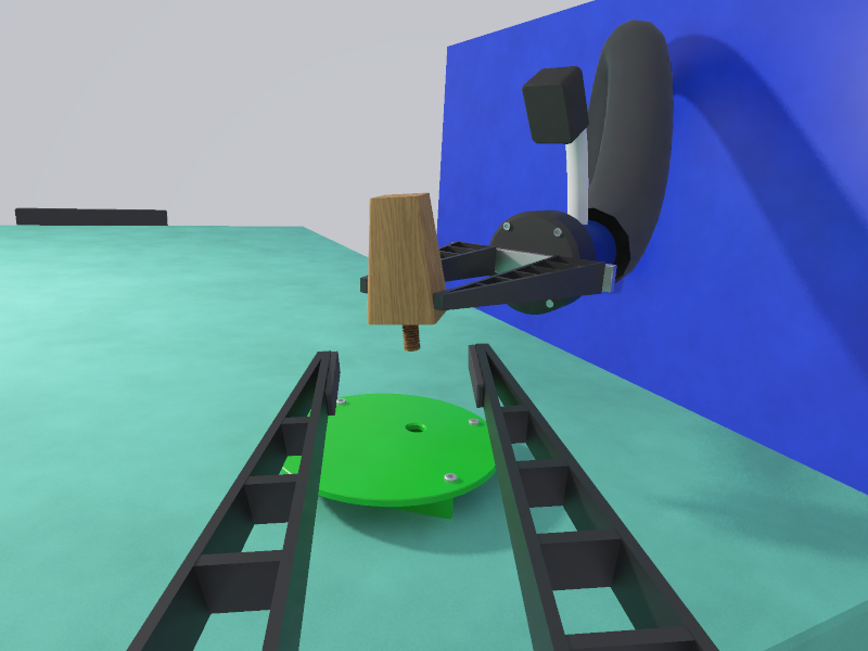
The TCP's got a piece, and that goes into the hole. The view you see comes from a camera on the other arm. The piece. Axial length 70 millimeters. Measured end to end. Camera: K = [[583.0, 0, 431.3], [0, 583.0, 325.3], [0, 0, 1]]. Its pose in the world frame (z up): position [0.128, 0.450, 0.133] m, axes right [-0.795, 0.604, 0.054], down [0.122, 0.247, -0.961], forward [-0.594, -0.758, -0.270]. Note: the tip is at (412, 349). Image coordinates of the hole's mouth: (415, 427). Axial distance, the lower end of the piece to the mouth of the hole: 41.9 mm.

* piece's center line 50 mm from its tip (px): (403, 241)
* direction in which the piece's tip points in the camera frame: [0.06, 0.96, 0.28]
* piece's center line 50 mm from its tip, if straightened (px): (417, 241)
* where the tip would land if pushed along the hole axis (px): (408, 430)
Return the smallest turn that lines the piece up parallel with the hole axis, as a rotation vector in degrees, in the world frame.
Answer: [-4, -6, 0]
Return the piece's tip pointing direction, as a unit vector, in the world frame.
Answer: [-0.10, 0.07, -0.99]
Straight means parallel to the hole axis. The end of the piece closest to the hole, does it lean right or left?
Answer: It leans right.
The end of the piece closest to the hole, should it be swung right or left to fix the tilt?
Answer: It should be swung left.
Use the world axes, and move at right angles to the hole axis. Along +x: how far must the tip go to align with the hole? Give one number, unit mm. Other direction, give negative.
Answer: -5
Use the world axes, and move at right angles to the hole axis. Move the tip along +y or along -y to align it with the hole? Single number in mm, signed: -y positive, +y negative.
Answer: 1
